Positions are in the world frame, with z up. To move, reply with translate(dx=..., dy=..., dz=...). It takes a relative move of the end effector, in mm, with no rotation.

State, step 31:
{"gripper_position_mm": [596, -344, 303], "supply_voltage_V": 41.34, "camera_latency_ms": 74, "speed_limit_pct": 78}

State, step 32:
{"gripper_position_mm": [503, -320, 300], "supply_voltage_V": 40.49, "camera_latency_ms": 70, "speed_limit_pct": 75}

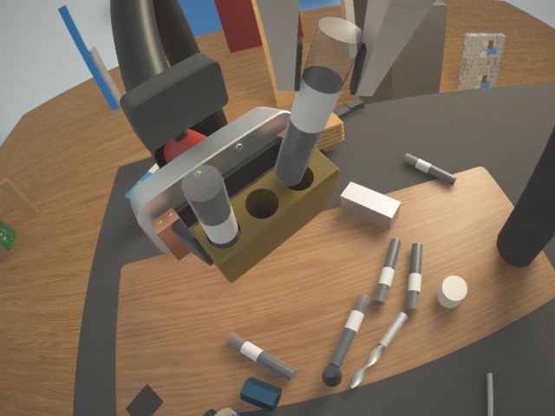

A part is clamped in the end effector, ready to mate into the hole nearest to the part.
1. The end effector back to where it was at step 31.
translate(dx=93, dy=-24, dz=3)
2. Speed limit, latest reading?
75%
